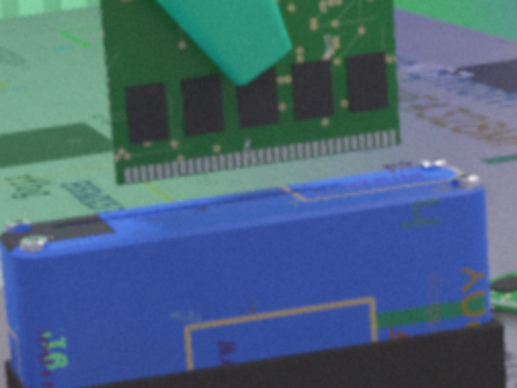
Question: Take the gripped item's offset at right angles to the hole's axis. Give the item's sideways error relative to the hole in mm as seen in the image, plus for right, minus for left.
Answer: +15.6 mm
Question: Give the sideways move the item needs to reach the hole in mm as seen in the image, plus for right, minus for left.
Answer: -15.6 mm
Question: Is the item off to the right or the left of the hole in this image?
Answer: The right
